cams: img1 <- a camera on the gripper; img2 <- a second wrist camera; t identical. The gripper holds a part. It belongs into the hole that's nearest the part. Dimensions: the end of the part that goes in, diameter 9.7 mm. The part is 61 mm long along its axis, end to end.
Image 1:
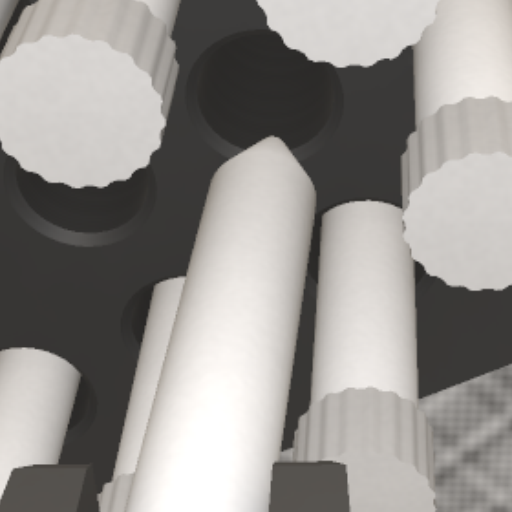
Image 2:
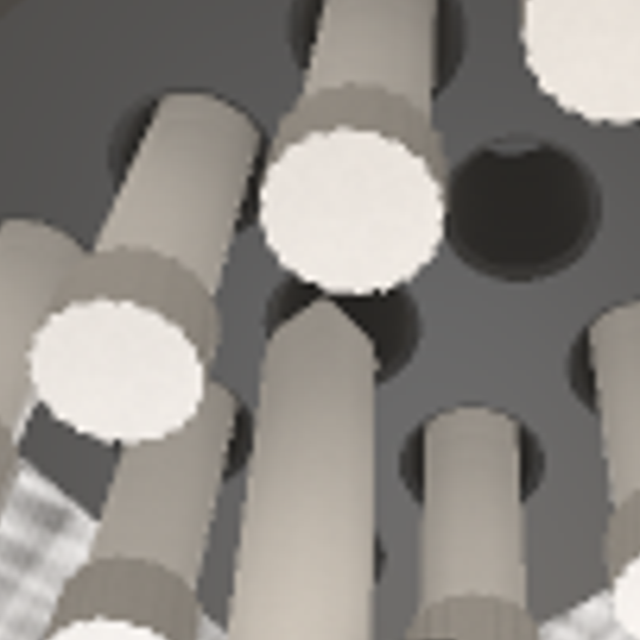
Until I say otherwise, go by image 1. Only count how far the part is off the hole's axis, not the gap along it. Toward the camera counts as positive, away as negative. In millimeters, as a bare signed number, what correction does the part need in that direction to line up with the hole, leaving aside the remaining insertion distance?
3.4
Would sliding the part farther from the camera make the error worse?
Yes
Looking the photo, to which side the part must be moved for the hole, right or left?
Left
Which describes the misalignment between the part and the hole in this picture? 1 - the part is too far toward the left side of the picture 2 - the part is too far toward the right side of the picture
2
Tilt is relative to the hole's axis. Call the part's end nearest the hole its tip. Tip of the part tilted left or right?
Right
